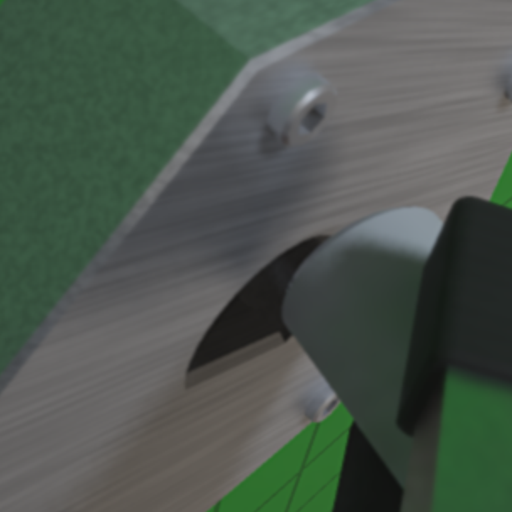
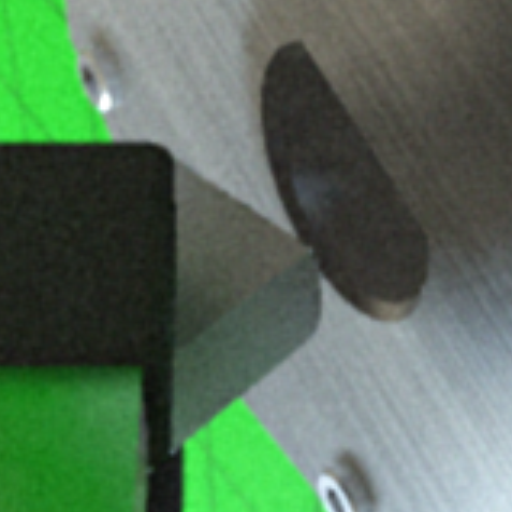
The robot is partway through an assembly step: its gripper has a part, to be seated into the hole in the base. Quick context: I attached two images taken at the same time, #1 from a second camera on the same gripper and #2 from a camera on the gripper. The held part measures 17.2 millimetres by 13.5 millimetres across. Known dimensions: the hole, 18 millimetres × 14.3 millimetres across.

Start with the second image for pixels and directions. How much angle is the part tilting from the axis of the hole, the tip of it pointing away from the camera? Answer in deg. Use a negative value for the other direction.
+11
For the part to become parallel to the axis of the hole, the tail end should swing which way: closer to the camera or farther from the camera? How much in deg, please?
farther, 11 deg
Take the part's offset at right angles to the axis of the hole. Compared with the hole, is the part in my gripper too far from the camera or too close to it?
It's too far from the camera.
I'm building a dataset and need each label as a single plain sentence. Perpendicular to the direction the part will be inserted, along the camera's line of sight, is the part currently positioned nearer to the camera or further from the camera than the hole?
It is positioned further from the camera.
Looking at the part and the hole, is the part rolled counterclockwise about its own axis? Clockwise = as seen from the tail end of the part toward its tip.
yes
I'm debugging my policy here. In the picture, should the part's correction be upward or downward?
Upward
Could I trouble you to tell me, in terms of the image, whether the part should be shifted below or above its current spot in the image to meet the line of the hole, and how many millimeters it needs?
Above, 0.9 mm
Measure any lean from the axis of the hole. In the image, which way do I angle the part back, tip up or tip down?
Tip down
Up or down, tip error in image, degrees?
Up 11°
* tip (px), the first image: x=358, y=264
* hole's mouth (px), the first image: x=266, y=317
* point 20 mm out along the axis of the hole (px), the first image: x=425, y=449
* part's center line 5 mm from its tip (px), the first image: x=388, y=304
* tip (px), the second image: x=241, y=242
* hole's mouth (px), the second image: x=339, y=184
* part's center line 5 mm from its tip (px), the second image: x=192, y=278
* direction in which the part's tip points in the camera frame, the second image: [0.69, -0.52, 0.50]
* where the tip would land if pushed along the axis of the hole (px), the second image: x=290, y=220
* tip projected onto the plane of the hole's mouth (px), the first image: x=324, y=236
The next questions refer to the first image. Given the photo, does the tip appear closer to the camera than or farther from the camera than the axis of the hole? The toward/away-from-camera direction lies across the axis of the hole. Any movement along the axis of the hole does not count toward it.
closer
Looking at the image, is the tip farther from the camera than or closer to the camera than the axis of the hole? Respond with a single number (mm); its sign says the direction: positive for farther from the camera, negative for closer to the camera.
-2.9
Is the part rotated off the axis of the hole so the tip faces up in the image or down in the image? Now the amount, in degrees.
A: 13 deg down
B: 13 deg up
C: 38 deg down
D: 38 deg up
B
